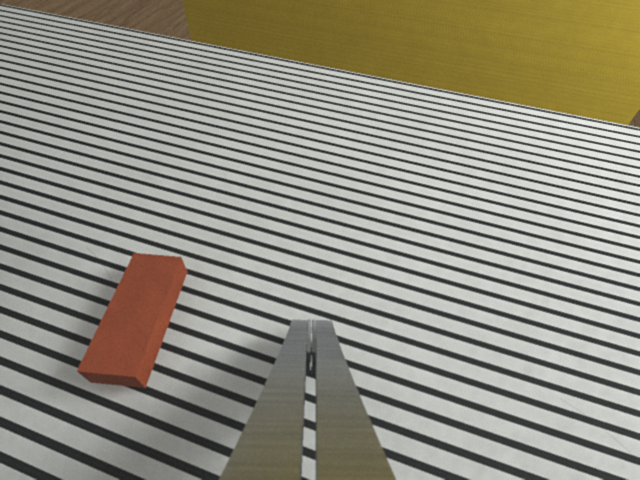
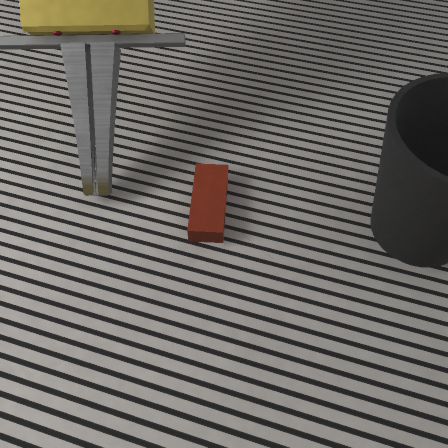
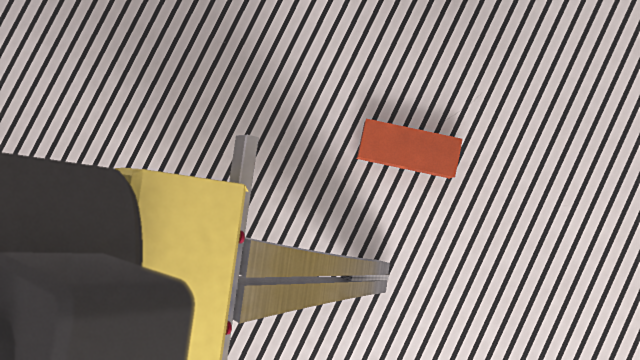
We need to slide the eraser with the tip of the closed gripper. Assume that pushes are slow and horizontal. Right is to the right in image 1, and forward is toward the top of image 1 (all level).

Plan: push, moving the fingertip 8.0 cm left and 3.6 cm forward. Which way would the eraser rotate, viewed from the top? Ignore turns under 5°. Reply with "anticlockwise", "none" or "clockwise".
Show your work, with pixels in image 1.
The push goes from (311, 329) to (132, 253).
In image 1, it goes mostly left.
The center of mass is at (139, 315).
The push's line passes above the center of mass.
Pushing left, above the center of mass, turns it counterclockwise.
Answer: anticlockwise

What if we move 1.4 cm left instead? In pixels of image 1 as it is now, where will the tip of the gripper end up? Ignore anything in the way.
(274, 328)
